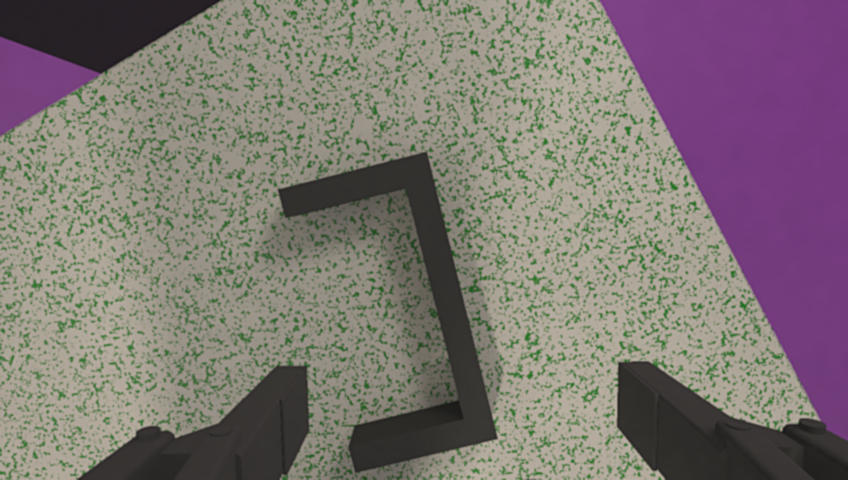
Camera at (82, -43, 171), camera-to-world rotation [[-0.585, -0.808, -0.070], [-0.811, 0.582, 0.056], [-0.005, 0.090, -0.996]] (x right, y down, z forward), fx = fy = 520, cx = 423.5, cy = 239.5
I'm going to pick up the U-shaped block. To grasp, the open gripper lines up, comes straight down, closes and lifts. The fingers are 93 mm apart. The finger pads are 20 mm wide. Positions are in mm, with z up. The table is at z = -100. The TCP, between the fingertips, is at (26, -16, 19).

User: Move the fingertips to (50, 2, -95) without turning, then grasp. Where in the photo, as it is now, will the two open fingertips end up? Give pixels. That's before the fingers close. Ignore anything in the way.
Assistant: (302, 294) and (481, 292)

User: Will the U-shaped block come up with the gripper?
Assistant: Yes.

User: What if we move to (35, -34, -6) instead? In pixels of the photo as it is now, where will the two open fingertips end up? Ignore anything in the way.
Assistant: (349, 320) and (618, 317)

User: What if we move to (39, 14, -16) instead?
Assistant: (243, 381) and (494, 378)

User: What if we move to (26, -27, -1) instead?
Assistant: (347, 356) and (622, 353)

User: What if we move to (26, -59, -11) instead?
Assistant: (424, 296) and (687, 292)

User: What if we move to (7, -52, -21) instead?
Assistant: (438, 341) and (686, 338)

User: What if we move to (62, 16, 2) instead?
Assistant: (176, 347) and (455, 343)

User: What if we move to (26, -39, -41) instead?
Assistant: (385, 310) and (610, 307)

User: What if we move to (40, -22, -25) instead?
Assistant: (324, 315) and (567, 312)
